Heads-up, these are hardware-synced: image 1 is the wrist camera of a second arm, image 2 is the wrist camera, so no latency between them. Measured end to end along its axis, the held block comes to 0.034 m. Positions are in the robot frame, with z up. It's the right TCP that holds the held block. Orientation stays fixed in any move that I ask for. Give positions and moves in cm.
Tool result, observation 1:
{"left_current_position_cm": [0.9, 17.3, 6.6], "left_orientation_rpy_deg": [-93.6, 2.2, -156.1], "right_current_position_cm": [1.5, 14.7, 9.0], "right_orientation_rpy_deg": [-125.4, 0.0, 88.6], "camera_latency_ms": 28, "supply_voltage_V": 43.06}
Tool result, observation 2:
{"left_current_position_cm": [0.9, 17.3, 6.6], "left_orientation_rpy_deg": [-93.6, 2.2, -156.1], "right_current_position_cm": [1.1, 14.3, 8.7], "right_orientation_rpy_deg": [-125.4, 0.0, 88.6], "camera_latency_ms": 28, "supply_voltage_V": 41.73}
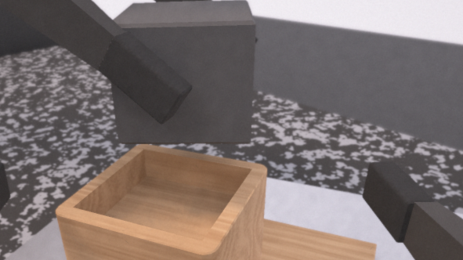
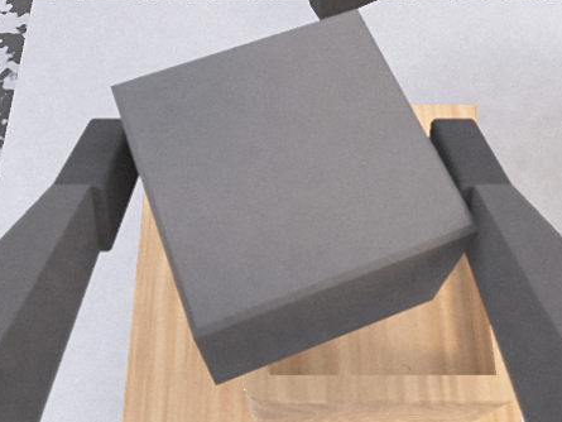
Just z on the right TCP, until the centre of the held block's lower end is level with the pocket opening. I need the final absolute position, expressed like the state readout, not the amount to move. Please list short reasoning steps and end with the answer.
Now at [1.1, 14.3, 8.7]
Move by [0.0, 0.0, -1.6]
x: 1.1 + 0.0 = 1.1
y: 14.3 + 0.0 = 14.3
z: 8.7 - 1.6 = 7.1
Final answer: [1.1, 14.3, 7.1]
